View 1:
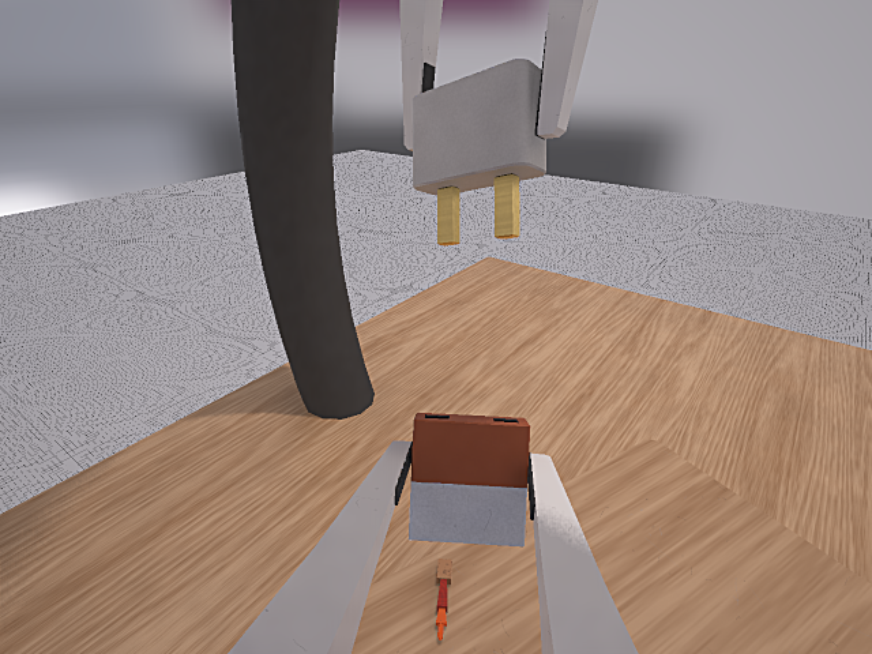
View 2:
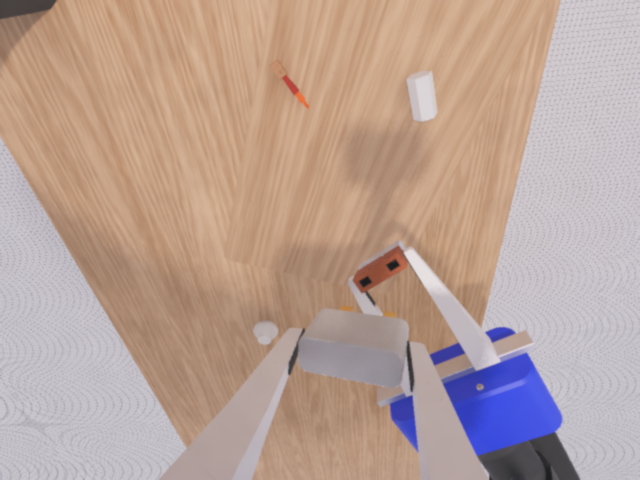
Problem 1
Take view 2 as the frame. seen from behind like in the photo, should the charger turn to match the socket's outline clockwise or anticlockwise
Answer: anticlockwise
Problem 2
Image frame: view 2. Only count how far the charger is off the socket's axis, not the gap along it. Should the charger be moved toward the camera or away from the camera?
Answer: toward the camera
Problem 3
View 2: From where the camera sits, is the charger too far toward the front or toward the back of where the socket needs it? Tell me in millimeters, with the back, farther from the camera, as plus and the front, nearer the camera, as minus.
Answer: +3 mm
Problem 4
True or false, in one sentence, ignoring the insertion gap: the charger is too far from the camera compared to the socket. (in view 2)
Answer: True, it is too far from the camera.
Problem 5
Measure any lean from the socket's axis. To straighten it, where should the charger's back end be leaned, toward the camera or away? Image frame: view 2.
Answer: It should be leaned toward the camera.
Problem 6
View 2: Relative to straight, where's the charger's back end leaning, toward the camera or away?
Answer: It's leaning away from the camera.
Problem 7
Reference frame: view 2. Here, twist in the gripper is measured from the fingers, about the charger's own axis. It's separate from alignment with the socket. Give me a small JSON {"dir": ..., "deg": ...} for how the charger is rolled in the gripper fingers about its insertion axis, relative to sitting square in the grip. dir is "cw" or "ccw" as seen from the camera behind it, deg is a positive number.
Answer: {"dir": "ccw", "deg": 2.3}
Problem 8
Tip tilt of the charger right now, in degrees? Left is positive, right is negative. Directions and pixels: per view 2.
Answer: -1.8°
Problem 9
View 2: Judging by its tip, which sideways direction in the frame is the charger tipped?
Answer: Right
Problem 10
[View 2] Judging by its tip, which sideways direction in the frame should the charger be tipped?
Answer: Left
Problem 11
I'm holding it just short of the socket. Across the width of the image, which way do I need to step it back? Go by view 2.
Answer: To the left.
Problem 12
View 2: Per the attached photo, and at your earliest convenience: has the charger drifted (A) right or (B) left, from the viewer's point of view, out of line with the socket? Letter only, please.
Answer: A
